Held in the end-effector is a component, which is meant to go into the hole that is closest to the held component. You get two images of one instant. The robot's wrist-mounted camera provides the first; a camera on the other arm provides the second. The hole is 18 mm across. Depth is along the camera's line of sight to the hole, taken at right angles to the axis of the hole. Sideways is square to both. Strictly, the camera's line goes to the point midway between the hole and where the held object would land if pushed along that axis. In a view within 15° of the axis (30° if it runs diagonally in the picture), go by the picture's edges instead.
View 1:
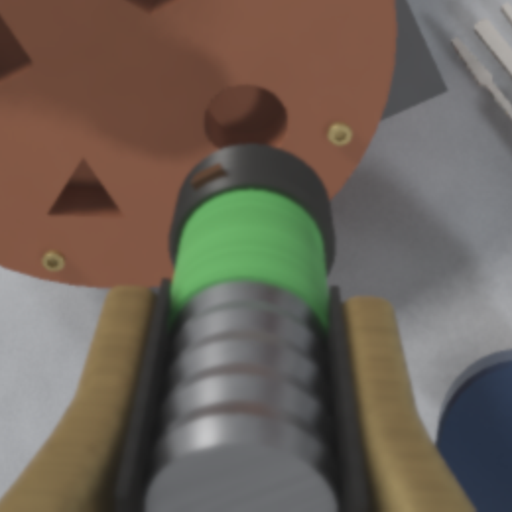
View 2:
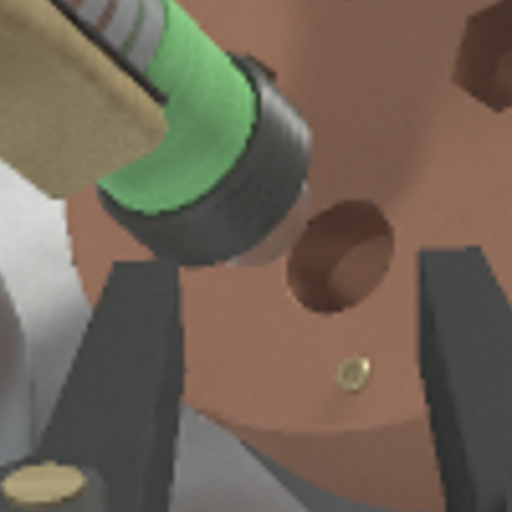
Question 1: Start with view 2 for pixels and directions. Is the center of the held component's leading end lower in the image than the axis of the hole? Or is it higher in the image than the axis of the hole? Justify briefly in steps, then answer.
Tip at (263, 218), hole at (338, 256)
Gap along the axis ≈ 17.9 mm
Pushed straight in, it lands at (327, 272)
Its miss has a component of 19.1 px toward the bottom of the picture
Scale that way ≈ 6.86 px/mm
Offset = 19.1 / 6.86 = 2.8 mm
So: lower
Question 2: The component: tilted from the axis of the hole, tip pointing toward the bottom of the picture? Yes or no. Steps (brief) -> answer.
Tip at (263, 218)
20 mm back along its center line: (188, 145)
If it were straight, that would be at (182, 152)
The difference has a component of 8.5 px toward the top of the picture
At about 7.69 px/mm, that's 8.5 / 7.69 = 1.1 mm
Its tail end leans asin(1.1 / 20) = 3° that way, so its tip points toward the bottom of the picture
So: yes
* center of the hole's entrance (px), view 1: (246, 123)
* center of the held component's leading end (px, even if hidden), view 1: (254, 178)
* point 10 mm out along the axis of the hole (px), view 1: (246, 147)
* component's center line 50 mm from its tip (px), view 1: (246, 388)
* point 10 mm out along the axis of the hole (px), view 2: (303, 226)
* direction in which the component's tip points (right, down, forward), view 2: [0.49, 0.51, 0.71]
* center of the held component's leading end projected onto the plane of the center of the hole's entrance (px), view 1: (253, 132)
